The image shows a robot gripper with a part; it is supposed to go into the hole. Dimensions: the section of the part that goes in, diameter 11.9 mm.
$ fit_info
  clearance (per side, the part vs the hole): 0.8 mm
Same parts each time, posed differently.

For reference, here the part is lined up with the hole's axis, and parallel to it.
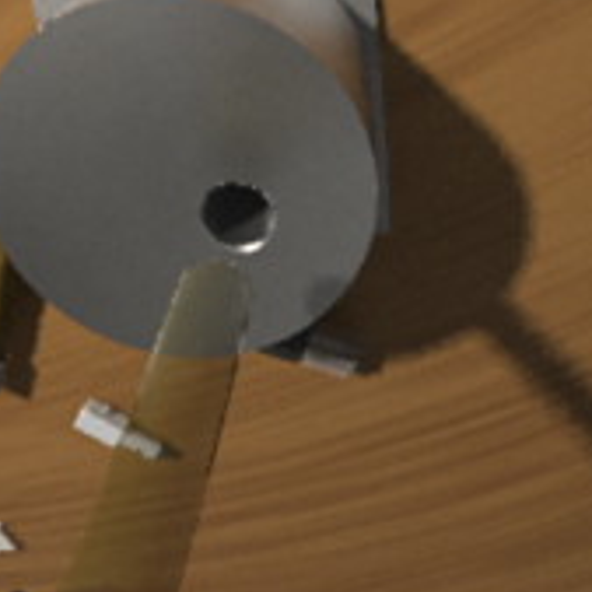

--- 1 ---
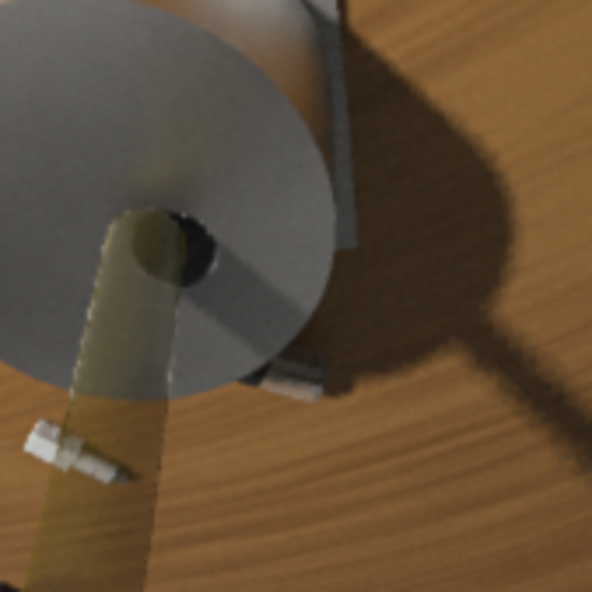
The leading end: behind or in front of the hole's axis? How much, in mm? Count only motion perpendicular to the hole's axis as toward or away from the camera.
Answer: 2 mm in front

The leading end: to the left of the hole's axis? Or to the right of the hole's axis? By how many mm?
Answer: 5 mm left

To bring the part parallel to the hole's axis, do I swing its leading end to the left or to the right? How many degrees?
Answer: 7° right

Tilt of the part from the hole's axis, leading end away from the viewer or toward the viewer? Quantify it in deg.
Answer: 3° toward

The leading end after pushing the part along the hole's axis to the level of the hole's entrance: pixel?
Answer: x=149, y=228
